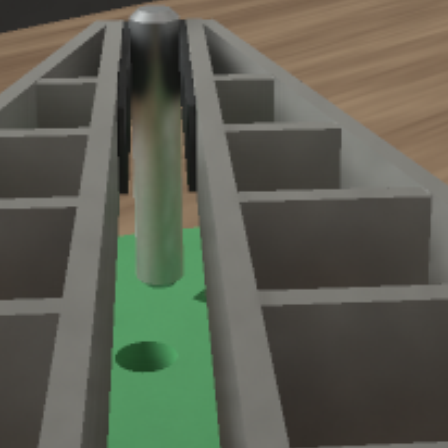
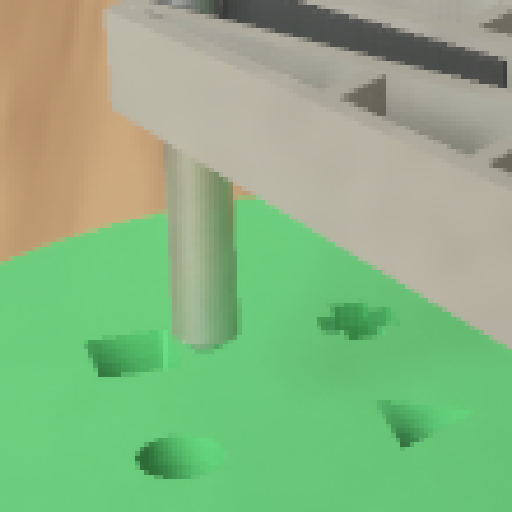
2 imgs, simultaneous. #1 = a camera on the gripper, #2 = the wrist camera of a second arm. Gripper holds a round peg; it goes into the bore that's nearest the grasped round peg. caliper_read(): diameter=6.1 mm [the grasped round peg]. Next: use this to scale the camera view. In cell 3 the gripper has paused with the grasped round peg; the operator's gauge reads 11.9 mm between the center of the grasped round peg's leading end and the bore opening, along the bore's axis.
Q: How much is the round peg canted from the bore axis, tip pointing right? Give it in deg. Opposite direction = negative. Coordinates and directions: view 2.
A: 0
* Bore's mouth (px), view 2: (180, 456)
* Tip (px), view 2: (207, 340)
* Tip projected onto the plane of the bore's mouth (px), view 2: (212, 454)
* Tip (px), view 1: (160, 281)
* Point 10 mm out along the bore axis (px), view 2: (174, 361)
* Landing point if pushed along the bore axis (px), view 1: (162, 364)
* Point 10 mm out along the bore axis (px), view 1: (144, 288)
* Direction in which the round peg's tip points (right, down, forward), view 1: [0.00, 0.96, 0.28]
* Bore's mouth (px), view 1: (146, 356)
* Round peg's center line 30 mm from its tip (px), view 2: (191, 32)
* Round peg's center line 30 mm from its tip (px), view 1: (155, 56)
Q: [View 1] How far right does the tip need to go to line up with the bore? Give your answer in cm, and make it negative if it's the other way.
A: -0.21
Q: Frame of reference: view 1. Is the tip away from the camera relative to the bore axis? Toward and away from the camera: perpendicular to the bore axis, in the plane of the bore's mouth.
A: No
